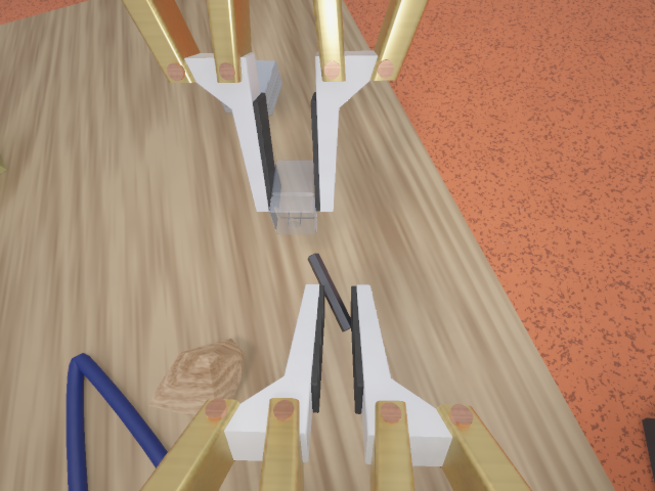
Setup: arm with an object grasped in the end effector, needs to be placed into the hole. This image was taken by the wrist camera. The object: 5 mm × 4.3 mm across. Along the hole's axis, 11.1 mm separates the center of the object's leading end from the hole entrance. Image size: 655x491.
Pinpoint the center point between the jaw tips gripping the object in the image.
[337, 298]
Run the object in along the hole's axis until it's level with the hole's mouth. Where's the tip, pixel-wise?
[313, 230]
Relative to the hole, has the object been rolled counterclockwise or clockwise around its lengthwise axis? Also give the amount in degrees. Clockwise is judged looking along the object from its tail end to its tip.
Hard to tell from this view: probably between 36.0° clockwise and 1.0° counterclockwise. I'd look again from closer, or from another side.
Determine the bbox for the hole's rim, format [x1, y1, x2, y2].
[287, 220, 300, 227]
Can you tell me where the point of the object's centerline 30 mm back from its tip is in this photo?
[348, 329]
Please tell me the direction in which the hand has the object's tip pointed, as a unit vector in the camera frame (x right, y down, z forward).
[-0.44, -0.86, 0.26]
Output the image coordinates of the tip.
[312, 255]
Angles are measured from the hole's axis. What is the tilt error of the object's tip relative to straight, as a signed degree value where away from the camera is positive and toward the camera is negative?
-7.4°
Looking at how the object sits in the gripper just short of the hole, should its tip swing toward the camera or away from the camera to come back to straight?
Its tip should swing 7.4° away from the camera.
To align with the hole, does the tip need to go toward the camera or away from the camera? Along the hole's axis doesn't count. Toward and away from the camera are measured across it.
Toward
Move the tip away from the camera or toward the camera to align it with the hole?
Toward
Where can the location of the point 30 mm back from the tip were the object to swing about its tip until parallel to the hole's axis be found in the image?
[308, 336]
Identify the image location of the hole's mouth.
[294, 224]
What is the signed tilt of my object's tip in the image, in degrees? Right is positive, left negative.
-28.0°
